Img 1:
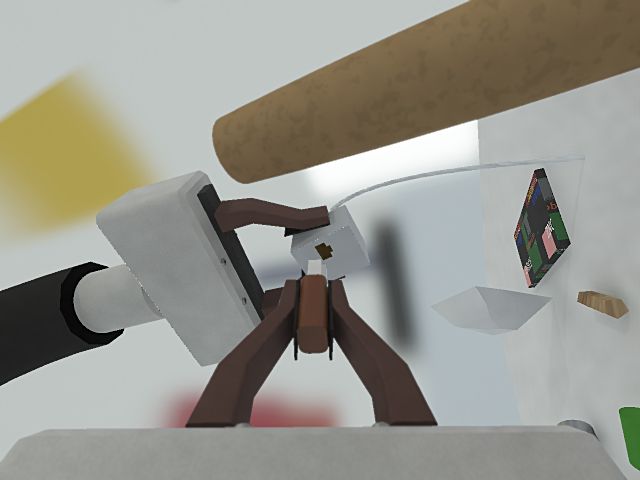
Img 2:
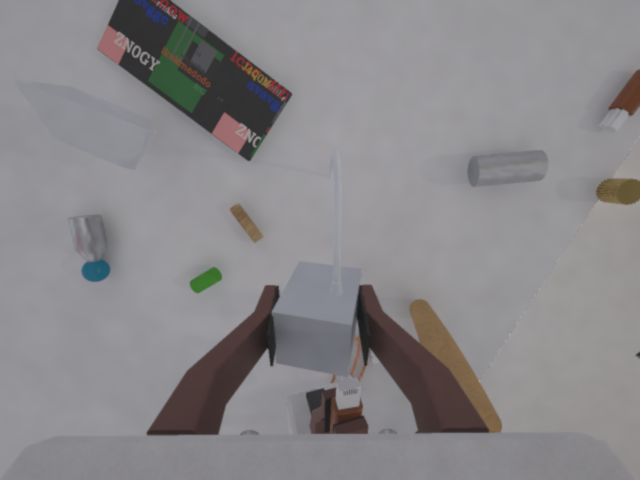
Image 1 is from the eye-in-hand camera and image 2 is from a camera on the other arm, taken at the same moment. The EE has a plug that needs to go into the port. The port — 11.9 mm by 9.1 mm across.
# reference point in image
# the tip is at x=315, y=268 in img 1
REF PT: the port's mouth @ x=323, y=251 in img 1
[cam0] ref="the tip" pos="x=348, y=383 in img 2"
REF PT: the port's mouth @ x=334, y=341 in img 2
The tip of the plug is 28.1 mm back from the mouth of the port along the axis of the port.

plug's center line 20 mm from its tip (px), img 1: x=314, y=293
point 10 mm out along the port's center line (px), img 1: x=323, y=260
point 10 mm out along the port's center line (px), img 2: x=333, y=355
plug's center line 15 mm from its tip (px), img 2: x=347, y=402
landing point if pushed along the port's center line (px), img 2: x=352, y=345
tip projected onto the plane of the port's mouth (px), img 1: x=316, y=241
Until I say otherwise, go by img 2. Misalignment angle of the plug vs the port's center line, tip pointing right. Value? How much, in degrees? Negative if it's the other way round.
0.4
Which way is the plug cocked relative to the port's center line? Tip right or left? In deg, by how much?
0.4° right
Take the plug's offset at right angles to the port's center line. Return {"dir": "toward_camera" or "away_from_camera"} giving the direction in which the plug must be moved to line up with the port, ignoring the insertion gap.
{"dir": "away_from_camera"}
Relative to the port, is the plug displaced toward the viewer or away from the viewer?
Toward the viewer
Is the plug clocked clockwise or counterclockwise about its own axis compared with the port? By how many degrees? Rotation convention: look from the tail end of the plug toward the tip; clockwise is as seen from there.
23.1° clockwise
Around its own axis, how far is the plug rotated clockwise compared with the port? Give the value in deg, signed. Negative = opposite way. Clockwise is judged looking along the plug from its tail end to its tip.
23.1
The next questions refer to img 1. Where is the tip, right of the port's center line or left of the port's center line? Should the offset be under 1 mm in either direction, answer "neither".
left
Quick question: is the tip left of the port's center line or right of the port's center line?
left
